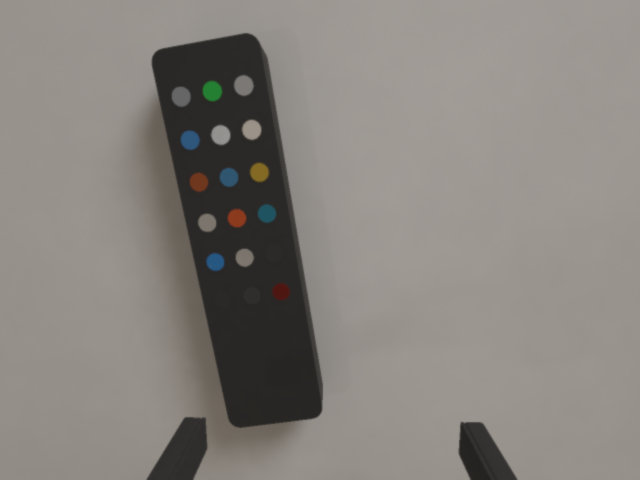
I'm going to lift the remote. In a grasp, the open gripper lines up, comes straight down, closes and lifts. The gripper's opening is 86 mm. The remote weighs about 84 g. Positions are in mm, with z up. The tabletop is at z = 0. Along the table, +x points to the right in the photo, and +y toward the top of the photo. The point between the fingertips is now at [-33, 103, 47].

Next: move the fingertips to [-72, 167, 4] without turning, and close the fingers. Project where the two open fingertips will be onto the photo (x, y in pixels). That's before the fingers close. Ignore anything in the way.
[142, 230] and [341, 231]

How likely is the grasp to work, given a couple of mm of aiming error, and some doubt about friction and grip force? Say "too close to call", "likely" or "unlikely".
likely

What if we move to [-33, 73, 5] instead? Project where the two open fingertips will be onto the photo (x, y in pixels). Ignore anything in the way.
[239, 430] and [424, 433]

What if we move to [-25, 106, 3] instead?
[255, 362] and [445, 364]

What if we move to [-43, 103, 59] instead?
[162, 457] and [437, 462]
